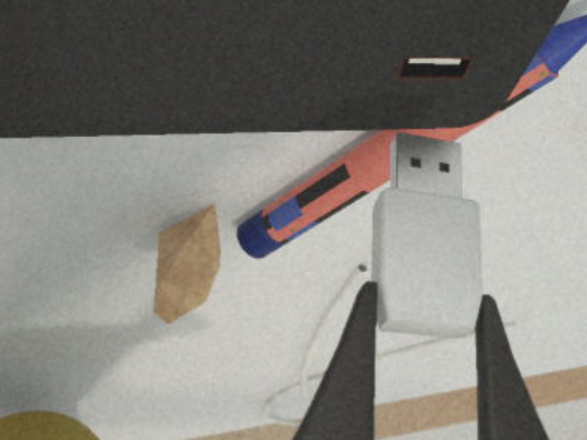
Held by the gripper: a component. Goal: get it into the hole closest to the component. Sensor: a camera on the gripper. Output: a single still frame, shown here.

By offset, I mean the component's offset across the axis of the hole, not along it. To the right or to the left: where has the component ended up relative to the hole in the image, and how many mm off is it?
To the left, 5.2 mm

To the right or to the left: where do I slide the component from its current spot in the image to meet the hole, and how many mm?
To the right, 5.2 mm

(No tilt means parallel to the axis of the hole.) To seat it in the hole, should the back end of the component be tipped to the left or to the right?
right

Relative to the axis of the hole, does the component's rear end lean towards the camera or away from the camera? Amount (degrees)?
towards, 3°

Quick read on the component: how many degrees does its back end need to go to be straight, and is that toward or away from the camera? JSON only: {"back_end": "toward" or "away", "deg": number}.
{"back_end": "away", "deg": 3}

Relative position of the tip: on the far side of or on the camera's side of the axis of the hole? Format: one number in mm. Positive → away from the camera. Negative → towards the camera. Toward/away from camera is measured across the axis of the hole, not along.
4.7

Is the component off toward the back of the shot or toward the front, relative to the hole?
Toward the back
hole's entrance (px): (434, 67)
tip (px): (426, 143)
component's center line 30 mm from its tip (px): (426, 301)
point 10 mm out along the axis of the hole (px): (448, 115)
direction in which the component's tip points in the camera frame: [0.00, -0.94, 0.33]
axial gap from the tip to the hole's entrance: 11.1 mm
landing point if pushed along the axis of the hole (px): (411, 92)
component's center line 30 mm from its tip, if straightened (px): (468, 297)
